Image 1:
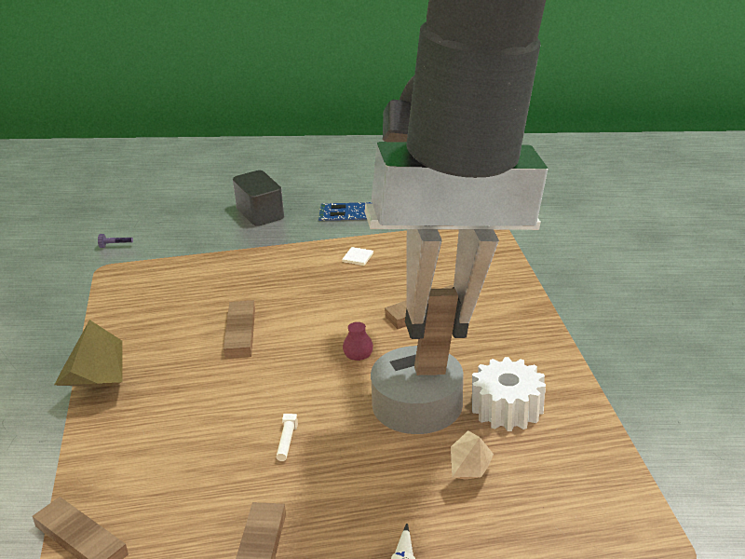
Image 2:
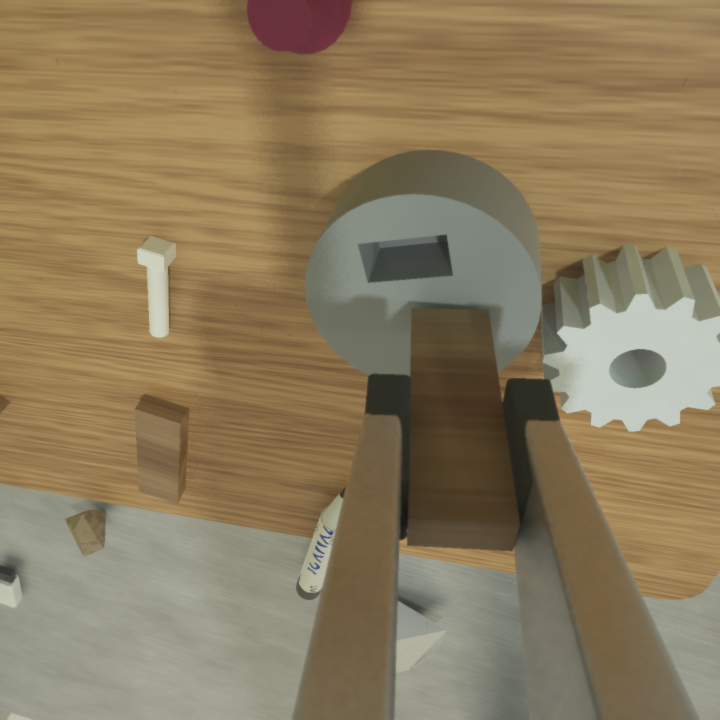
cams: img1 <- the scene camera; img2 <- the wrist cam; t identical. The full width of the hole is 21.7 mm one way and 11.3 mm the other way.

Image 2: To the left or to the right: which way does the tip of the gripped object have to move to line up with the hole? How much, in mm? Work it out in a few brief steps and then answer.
Tip at (448, 322), hole at (405, 259)
Gap along the axis ≈ 2.8 mm
Pushed straight in, it lands at (449, 315)
Its miss has a component of 55.0 px to the right
Scale that way ≈ 4.02 px/mm
Offset = 55.0 / 4.02 = 13.7 mm
So: Left, 13.7 mm
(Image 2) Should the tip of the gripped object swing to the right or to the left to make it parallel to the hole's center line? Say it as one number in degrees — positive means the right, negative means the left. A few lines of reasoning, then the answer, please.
Tip at (448, 322)
50 mm back along its center line: (458, 485)
If it were straight, that would be at (424, 480)
The difference has a component of 34.7 px to the right
At about 5.32 px/mm, that's 34.7 / 5.32 = 6.5 mm
Its tail end leans asin(6.5 / 50) = 7° that way, so its tip points to the left
So: +7
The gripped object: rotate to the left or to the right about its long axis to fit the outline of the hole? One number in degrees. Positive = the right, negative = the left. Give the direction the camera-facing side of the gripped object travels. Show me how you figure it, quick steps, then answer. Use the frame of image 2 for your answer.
Across its tip, its midline runs from (411, 321) to (486, 323)
Matched to the hole, that would run from (411, 327) to (486, 317)
So it's rolled about 12° to the right
So: -12
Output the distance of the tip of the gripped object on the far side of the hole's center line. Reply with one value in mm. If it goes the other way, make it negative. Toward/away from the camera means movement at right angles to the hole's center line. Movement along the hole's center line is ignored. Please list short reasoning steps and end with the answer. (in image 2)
Image 2: tip at (448, 322), hole at (405, 259)
Image 1: tip at (429, 370), hole at (407, 362)
Let g be the gap along the axis, d the offset away from image 2's camera, and s the offset to the right in image 2
s ≈ 13.7 mm
In image 2 it looks 12.2 mm out along the axis: 0.54 g + 0.84 d - 0.07 s = 12.2
In image 1 it looks -5.9 mm out along the axis: 0.79 g - 0.61 d + 0.03 s = -5.9
Solving: g = 2.7 mm, d = 13.9 mm
So: +13.9
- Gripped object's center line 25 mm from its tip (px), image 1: (434, 339)
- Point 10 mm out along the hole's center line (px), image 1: (407, 350)
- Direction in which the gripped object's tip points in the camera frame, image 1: [-0.09, 0.85, 0.52]
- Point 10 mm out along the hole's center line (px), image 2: (398, 282)
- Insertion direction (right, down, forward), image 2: [0.21, -0.65, 0.73]
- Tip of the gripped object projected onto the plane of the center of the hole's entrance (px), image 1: (429, 374)
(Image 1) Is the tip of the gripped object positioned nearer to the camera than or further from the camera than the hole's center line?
Nearer
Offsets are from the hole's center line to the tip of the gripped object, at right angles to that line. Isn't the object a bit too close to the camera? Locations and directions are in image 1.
Yes
